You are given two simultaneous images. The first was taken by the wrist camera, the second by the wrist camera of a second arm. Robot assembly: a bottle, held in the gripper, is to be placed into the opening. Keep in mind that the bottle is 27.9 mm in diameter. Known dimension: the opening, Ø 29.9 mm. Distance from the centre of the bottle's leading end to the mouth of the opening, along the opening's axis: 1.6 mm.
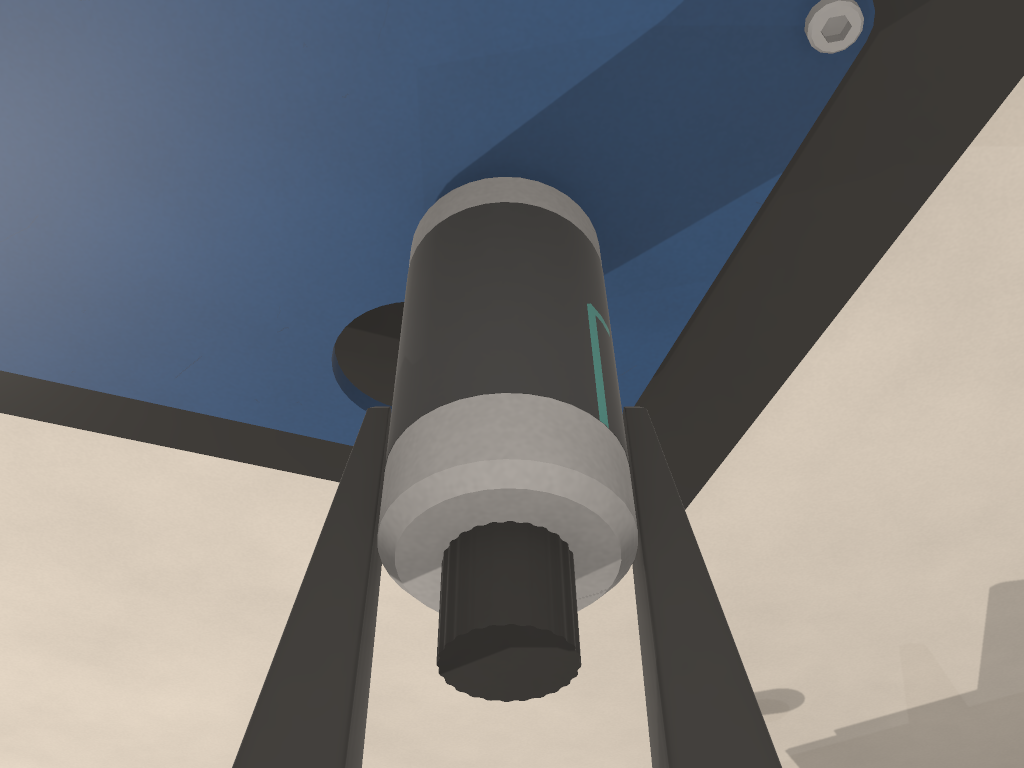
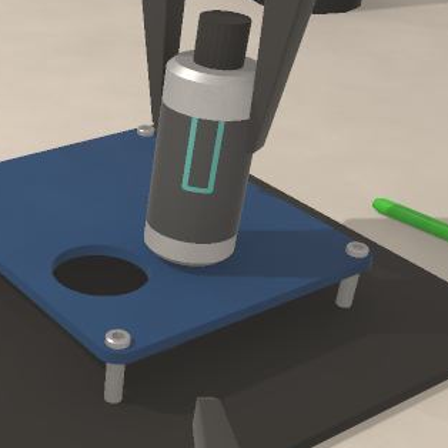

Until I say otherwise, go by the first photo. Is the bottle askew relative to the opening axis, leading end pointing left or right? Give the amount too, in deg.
0°

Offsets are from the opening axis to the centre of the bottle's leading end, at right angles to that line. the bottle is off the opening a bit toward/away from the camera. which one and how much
toward, 27.0 mm

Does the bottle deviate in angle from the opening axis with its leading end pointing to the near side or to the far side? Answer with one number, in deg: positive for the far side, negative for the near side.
3

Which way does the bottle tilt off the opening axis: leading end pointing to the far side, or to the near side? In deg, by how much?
far side, 3°
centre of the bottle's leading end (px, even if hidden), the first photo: x=505, y=251
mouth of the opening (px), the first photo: x=420, y=368
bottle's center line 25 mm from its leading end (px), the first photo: x=506, y=362
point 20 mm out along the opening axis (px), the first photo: x=411, y=458
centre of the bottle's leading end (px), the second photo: x=188, y=247
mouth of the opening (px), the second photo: x=100, y=269
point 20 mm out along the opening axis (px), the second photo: x=104, y=209
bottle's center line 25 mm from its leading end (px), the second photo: x=200, y=171
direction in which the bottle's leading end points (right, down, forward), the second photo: [-0.06, 0.82, 0.57]
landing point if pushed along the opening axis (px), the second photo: x=187, y=252
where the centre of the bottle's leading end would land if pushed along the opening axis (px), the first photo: x=505, y=245
